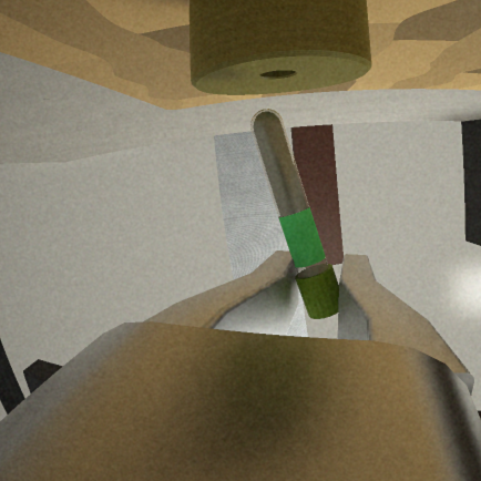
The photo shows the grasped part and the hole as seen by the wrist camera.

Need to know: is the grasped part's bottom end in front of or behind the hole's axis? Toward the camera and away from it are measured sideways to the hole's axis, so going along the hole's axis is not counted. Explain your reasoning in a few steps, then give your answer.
Leading end at (262, 110), hole at (277, 74)
Gap along the axis ≈ 10.0 mm
Pushed straight in, it lands at (260, 79)
Its miss has a component of 2.7 px away from the viewer
Scale that way ≈ 0.67 px/mm
Offset = 2.7 / 0.67 = 4.0 mm
=> Behind
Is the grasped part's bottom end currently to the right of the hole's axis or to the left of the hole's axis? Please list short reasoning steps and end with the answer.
Leading end at (262, 110), hole at (277, 74)
Gap along the axis ≈ 10.0 mm
Pushed straight in, it lands at (260, 79)
Its miss has a component of 17.7 px to the left
Scale that way ≈ 3.26 px/mm
Offset = 17.7 / 3.26 = 5.4 mm
=> Left
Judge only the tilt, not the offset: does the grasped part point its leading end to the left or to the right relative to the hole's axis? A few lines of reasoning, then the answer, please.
Leading end at (262, 110)
50 mm back along its center line: (309, 259)
If it were straight, that would be at (279, 265)
The difference has a component of 30.9 px to the right
At about 3.06 px/mm, that's 30.9 / 3.06 = 10.1 mm
Its tail end leans asin(10.1 / 50) = 12° that way, so its leading end points to the left
=> Left
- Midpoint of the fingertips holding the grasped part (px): (320, 280)
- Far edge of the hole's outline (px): (277, 78)
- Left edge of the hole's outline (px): (259, 76)
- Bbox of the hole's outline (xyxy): [259, 70, 295, 78]
